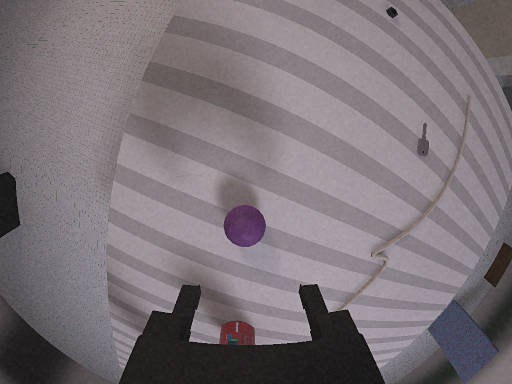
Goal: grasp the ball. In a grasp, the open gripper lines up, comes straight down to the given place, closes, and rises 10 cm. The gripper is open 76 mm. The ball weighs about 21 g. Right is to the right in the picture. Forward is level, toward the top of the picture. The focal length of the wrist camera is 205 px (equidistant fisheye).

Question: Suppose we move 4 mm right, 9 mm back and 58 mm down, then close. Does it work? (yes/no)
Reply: no

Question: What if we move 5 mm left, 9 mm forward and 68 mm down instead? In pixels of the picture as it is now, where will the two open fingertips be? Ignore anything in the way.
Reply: (208, 235) and (282, 236)

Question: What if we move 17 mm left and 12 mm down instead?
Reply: (183, 277) and (275, 279)
